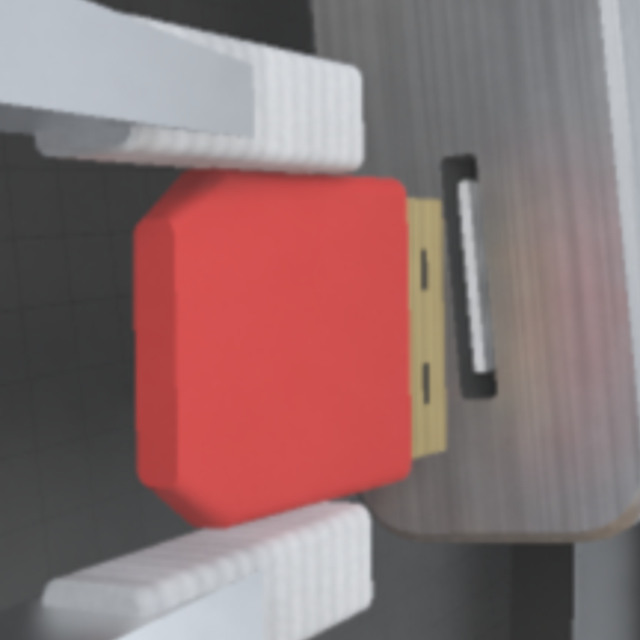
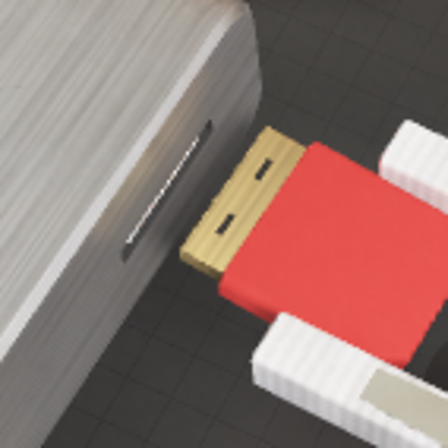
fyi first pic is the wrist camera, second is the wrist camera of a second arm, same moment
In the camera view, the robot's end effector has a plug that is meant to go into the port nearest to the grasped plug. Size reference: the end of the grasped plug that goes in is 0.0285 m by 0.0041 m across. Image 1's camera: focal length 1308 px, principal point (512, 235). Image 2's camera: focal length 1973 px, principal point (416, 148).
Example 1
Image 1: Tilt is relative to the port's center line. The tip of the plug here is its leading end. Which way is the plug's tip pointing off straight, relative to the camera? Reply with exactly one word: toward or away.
toward

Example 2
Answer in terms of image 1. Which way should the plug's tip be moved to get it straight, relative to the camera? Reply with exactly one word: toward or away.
away

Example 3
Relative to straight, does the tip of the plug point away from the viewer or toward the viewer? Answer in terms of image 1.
toward

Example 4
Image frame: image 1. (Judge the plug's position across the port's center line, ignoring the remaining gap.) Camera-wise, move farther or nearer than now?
Nearer

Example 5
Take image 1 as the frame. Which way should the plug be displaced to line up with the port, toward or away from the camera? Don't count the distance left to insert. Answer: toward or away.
toward

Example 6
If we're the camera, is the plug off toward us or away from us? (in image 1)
away from us

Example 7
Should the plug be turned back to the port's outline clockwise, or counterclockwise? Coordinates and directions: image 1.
counterclockwise

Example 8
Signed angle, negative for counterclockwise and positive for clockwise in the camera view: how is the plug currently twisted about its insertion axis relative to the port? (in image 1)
4°

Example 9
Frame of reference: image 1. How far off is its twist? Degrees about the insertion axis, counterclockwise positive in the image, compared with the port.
-4

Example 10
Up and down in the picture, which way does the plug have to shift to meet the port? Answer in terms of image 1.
Up

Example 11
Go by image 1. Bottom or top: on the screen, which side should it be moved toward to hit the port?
top
